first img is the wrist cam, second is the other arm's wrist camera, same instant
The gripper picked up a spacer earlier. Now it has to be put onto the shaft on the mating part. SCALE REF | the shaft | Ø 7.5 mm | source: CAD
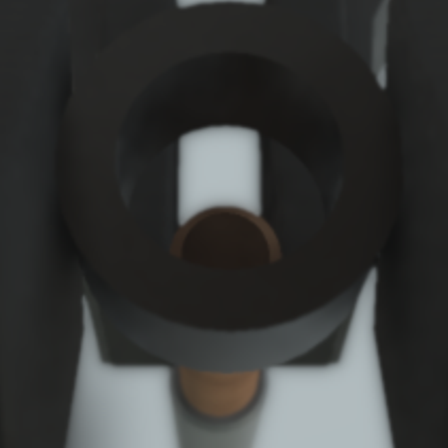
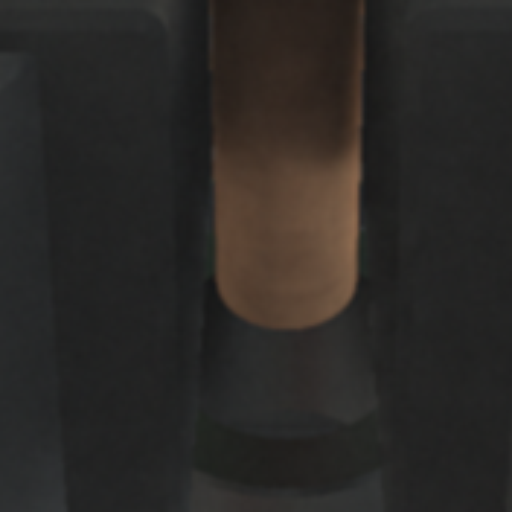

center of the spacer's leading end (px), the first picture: (226,221)
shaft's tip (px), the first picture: (225,255)
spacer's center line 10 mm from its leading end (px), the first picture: (229,172)
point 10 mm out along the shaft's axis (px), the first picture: (227,211)
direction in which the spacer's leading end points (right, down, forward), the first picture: [-0.01, 0.39, 0.92]
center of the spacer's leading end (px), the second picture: (287,341)
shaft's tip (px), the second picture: (286,287)
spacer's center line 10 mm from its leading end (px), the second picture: (287,466)
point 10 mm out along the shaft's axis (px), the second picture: (286,414)
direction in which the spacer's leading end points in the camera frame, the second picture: [0.00, -0.86, -0.51]
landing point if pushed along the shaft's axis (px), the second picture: (287,310)
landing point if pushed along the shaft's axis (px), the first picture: (225,230)
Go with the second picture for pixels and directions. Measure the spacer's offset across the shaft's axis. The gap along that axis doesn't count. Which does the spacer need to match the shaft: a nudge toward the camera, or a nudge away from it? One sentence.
It needs a nudge away from the camera.
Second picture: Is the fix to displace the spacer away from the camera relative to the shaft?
Yes
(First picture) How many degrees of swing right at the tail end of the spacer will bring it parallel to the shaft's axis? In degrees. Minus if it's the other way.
0
